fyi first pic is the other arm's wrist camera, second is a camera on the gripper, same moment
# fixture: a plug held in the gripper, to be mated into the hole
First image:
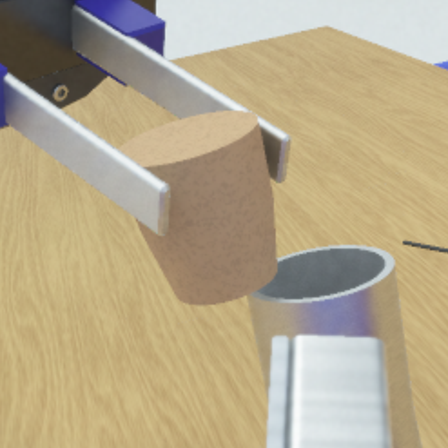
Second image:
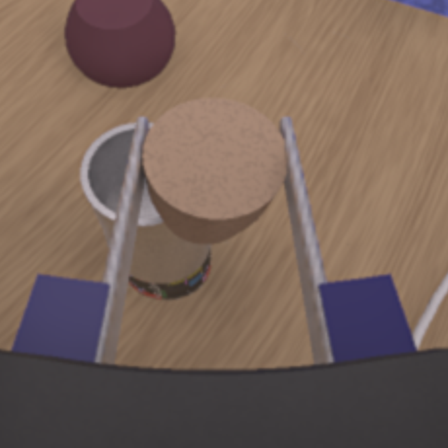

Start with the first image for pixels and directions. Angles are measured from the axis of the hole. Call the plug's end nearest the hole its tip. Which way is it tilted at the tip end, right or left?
right

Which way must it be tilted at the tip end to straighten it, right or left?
left

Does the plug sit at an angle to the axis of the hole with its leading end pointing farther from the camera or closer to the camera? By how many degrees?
3.0° farther

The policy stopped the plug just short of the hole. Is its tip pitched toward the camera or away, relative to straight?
Its tip is pitched away from the camera.

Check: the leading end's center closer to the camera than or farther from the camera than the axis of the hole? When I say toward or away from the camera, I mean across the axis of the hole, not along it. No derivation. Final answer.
Closer

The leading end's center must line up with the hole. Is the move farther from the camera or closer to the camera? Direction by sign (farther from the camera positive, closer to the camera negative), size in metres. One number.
0.0030
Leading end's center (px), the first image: x=226, y=280
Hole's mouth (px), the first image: x=319, y=272
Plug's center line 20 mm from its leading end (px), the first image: x=204, y=204
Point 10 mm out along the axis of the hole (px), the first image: x=312, y=234
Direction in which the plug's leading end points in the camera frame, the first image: [0.23, 0.84, 0.50]
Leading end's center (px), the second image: x=204, y=205
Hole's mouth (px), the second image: x=141, y=171
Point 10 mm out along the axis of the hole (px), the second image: x=138, y=158
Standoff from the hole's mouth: 0.0035 m
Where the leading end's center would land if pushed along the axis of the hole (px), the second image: x=204, y=209
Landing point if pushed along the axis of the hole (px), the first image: x=229, y=293

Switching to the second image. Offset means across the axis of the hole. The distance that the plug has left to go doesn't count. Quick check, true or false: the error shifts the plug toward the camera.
True

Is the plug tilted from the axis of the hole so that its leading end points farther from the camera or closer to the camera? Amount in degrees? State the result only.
1.2° farther
